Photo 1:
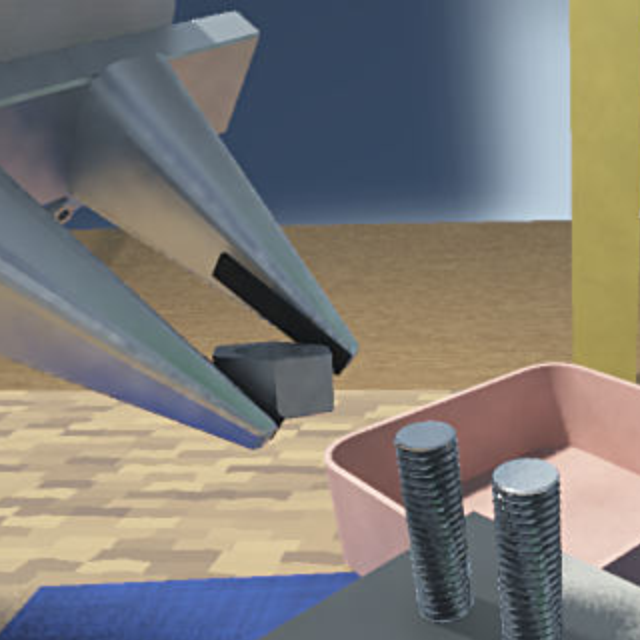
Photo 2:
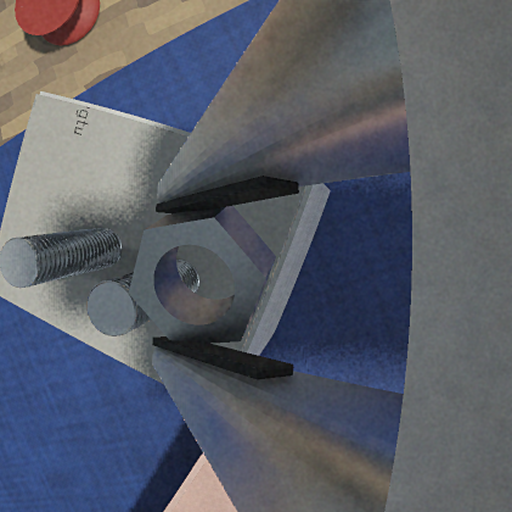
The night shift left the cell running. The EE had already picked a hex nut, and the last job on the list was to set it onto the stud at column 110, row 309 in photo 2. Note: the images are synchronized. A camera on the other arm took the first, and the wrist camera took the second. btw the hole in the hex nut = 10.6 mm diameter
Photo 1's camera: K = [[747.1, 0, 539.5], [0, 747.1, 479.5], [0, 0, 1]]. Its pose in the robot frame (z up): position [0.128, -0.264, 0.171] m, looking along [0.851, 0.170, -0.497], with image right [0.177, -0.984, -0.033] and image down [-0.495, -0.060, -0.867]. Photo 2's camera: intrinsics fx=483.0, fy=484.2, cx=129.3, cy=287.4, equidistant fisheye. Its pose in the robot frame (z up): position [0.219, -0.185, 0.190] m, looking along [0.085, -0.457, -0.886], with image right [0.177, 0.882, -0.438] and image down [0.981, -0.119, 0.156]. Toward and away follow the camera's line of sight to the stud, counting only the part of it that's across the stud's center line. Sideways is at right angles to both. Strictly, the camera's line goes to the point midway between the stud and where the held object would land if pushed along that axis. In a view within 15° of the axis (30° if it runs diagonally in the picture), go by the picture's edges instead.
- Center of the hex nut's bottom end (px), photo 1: [277, 406]
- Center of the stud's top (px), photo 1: [425, 433]
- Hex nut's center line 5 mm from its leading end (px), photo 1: [274, 373]
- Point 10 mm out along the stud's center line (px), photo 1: [418, 373]
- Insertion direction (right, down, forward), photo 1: [0.03, 0.87, 0.50]
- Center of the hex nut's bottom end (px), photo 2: [212, 264]
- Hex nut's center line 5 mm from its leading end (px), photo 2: [201, 276]
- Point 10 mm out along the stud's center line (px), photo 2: [79, 322]
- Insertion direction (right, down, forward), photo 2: [0.44, -0.16, 0.89]
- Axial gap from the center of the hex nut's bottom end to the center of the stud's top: 6.1 mm
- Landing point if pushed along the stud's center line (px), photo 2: [223, 259]
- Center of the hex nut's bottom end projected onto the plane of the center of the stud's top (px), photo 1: [285, 442]

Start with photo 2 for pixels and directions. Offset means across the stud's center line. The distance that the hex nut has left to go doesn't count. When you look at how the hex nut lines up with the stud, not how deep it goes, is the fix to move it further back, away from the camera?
Yes

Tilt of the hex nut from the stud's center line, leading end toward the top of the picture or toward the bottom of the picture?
Up

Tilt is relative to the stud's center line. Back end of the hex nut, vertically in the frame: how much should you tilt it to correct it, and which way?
11°, up

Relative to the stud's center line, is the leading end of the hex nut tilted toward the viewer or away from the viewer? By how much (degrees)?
Toward, 5°

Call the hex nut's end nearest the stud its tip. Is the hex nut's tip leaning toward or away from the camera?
It's leaning toward the camera.
